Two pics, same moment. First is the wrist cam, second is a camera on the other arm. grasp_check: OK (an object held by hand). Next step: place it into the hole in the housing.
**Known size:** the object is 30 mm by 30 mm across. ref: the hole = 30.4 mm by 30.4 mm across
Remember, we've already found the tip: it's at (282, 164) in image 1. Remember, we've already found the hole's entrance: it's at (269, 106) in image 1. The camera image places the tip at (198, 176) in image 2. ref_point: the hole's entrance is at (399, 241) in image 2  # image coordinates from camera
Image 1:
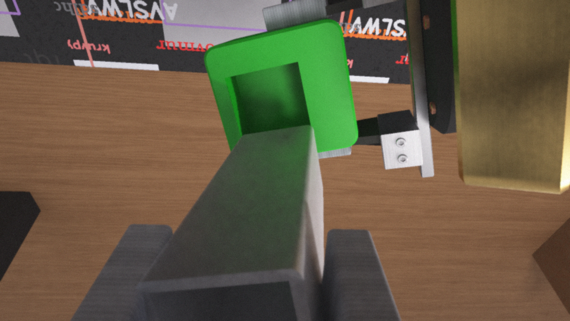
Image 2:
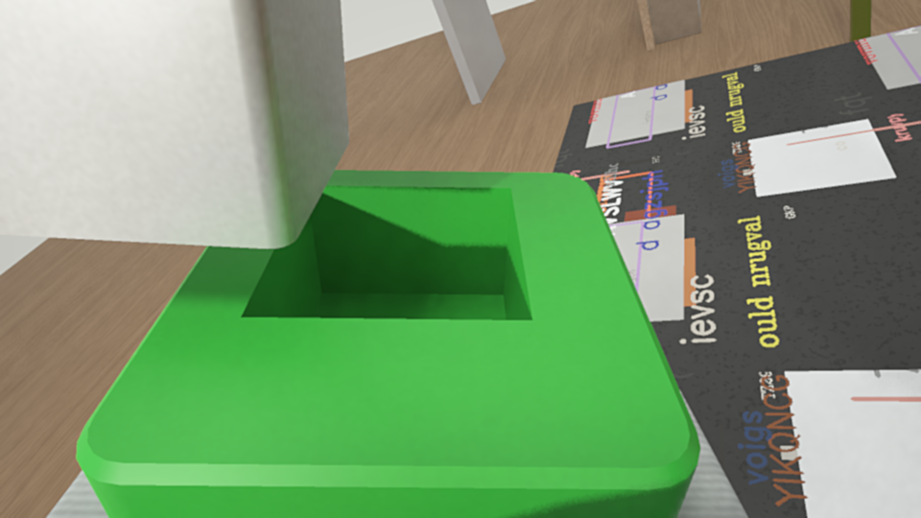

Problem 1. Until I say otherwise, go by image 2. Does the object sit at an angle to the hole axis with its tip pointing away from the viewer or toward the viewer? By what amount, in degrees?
toward, 1 degree
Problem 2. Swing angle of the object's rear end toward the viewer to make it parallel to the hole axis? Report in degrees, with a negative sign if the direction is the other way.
+1
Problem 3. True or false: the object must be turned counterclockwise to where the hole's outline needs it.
True
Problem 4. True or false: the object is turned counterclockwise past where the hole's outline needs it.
False
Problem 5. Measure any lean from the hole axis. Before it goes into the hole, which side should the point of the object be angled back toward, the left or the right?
It should be angled back toward the right.
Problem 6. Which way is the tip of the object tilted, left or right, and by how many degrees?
Left, 2 degrees
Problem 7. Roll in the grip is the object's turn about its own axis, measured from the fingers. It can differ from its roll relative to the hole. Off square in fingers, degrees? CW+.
-13°
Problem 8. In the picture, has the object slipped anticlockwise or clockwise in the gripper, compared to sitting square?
anticlockwise
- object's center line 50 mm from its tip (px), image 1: (264, 229)
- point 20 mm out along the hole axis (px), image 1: (264, 119)
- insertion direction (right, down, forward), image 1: [0.06, -0.37, 0.93]
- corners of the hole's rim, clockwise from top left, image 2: (305, 185), (511, 188), (532, 320), (240, 317)
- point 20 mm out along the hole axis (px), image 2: (391, 83)
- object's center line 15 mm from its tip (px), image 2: (169, 40)
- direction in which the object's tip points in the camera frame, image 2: [-0.04, 0.85, 0.53]
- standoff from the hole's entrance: 0.0092 m
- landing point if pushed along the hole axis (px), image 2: (215, 243)
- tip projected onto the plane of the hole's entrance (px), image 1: (283, 156)
